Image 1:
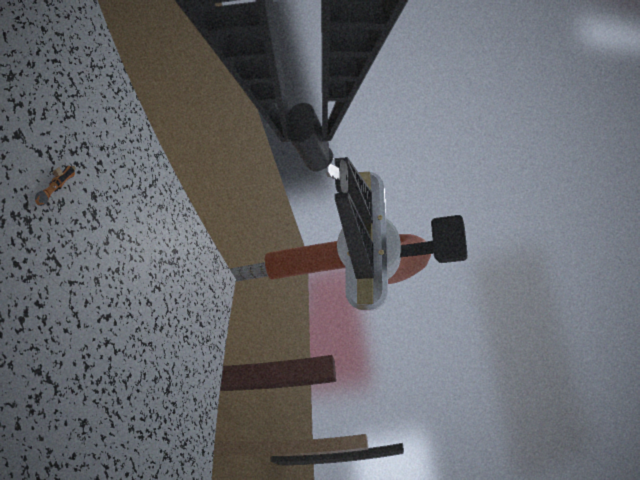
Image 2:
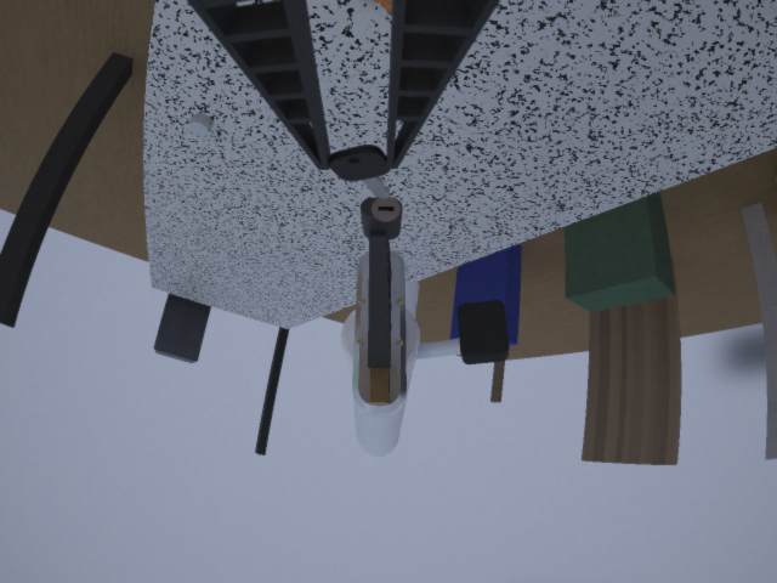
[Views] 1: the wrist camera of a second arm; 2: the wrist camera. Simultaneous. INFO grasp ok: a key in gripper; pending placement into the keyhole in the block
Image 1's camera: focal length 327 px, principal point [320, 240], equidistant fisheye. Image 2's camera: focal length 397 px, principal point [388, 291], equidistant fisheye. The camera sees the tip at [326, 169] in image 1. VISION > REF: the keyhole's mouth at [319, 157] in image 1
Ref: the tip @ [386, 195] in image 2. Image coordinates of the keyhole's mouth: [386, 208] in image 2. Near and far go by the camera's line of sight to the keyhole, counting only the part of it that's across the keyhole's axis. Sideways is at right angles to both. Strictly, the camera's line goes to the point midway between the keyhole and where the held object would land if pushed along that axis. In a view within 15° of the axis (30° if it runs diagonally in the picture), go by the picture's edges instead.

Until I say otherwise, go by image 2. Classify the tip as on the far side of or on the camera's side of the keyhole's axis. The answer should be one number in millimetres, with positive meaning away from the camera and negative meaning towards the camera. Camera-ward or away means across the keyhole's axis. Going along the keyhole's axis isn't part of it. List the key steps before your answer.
Image 2: tip at [386, 195], keyhole at [386, 208]
Image 1: tip at [326, 169], keyhole at [319, 157]
Let g be the gap along the axis, d the offset away from image 2's camera, and s the offset to the right in image 2
s ≈ 0.0 mm
In image 2 it looks 5.4 mm out along the axis: 0.43 g + 0.9 d = 5.4
In image 1 it looks 6.8 mm out along the axis: 0.53 g - 0.35 d + 0.77 s = 6.8
Solving: g = 12.8 mm, d = -0.1 mm
=> -0.1

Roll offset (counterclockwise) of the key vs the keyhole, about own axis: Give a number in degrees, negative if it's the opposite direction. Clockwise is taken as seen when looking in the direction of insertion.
4

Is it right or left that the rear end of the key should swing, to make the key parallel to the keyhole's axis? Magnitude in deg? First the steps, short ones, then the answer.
Tip at [386, 195]
30 mm back along its center line: [360, 164]
If it were straight, that would be at [386, 157]
The difference has a component of 25.8 px left
At about 2.84 px/mm, that's 25.8 / 2.84 = 9.1 mm
Its rear end leans asin(9.1 / 30) = 18° that way, so its tip points right
=> 18° right

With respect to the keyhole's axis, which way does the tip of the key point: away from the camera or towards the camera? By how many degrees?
5° away
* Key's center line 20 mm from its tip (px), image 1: [337, 174]
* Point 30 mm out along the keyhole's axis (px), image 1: [333, 183]
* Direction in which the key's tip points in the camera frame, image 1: [-0.31, 0.07, -0.95]
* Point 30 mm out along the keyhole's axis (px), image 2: [386, 174]
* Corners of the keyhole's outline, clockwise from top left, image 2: [378, 206], [394, 206], [394, 211], [377, 210]
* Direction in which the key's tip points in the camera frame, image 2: [0.30, 0.15, 0.94]
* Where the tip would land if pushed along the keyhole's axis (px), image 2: [386, 209]
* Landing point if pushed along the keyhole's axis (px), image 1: [319, 157]

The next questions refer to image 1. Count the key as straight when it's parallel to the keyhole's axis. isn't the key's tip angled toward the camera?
yes

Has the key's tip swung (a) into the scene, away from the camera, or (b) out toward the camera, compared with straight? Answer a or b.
b
